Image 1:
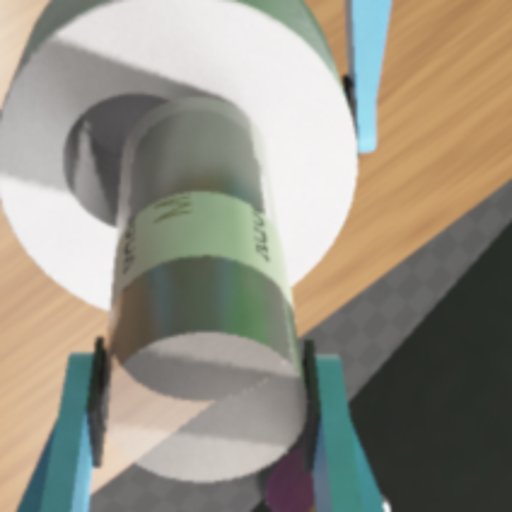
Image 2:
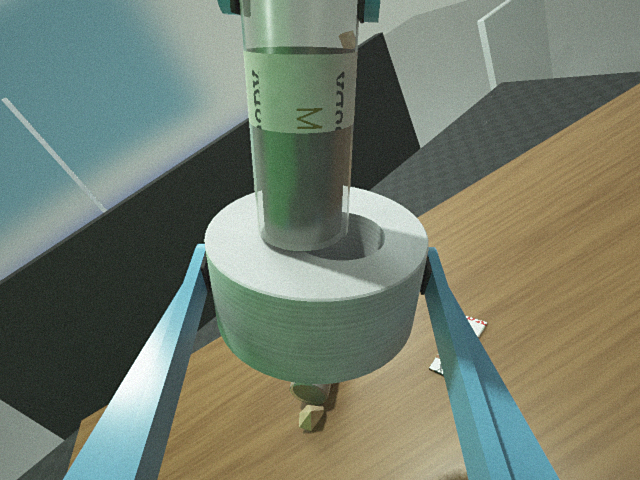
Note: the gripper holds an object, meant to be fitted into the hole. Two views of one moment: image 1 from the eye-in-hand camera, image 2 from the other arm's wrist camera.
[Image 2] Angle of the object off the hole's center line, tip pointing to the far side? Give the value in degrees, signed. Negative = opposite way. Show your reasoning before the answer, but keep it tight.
Tip at [303, 230]
50 mm back along its center line: [300, 52]
If it were straight, that would be at [303, 53]
The difference has a component of 1.1 px to the far side
At about 0.54 px/mm, that's 1.1 / 0.54 = 2.0 mm
Its tail end leans asin(2.0 / 50) = 2° that way, so its tip points to the near side
Answer: -2
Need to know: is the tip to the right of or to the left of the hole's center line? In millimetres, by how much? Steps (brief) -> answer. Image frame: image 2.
Tip at [303, 230], hole at [338, 233]
Gap along the axis ≈ 0.7 mm
Pushed straight in, it lands at [303, 232]
Its miss has a component of 35.2 px left
Scale that way ≈ 3.2 px/mm
Offset = 35.2 / 3.2 = 11.0 mm
Answer: 11.0 mm left
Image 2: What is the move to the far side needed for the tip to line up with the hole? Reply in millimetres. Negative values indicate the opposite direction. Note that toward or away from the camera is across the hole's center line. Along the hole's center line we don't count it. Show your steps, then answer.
Image 2: tip at [303, 230], hole at [338, 233]
Image 1: tip at [195, 163], hole at [138, 166]
Let g be the gap along the axis, d the offset away from image 2's camera, and s the offset to the right in image 2
s ≈ -11.0 mm
In image 2 it looks 0.4 mm out along the axis: 0.86 g + 0.52 d + 0.03 s = 0.4
In image 1 it looks -1.8 mm out along the axis: 0.46 g + 0.86 d + 0.21 s = -1.8
Solving: g = 0.7 mm, d = 0.2 mm
Answer: -0.2
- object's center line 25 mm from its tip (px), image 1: [198, 237]
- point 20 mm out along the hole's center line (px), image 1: [132, 220]
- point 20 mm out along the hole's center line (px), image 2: [341, 173]
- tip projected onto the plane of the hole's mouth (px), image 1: [195, 161]
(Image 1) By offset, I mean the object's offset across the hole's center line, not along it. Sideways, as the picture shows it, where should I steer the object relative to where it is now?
Further left
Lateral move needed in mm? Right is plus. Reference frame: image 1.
-10.9 mm
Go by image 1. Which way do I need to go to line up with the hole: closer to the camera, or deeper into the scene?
Deeper into the scene.
